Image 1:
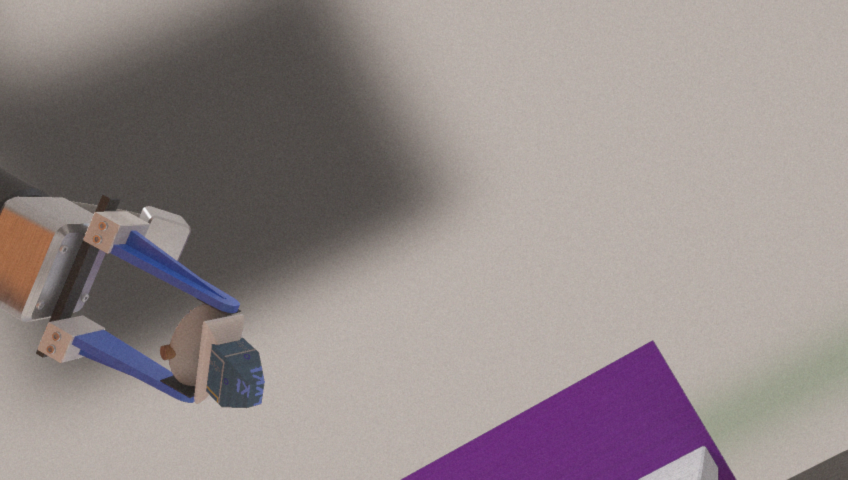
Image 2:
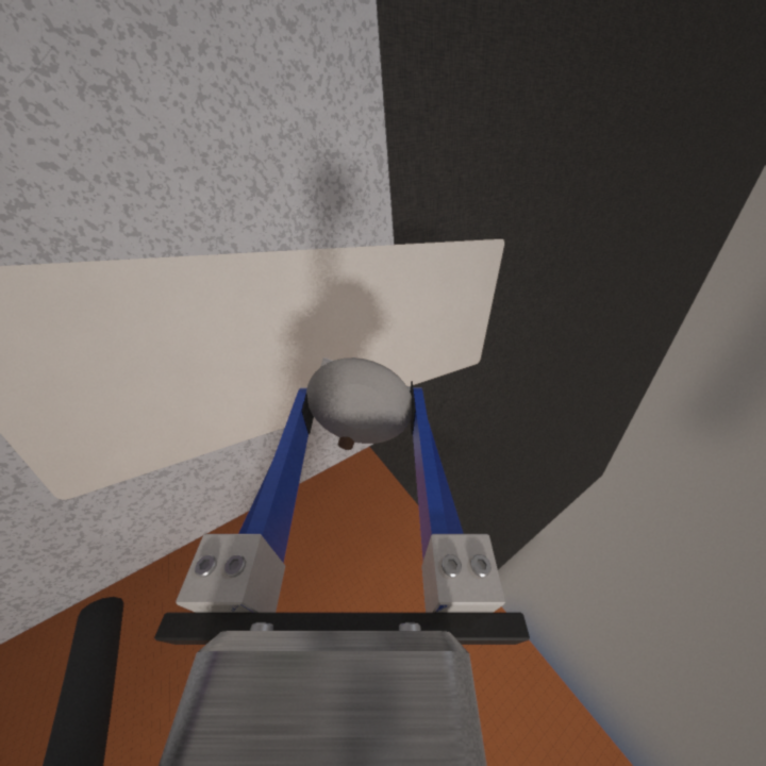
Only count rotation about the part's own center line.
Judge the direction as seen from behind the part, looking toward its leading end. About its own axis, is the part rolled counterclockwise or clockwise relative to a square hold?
Clockwise

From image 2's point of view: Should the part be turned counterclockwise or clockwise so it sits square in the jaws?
Counterclockwise

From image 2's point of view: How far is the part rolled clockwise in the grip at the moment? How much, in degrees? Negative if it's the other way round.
+19
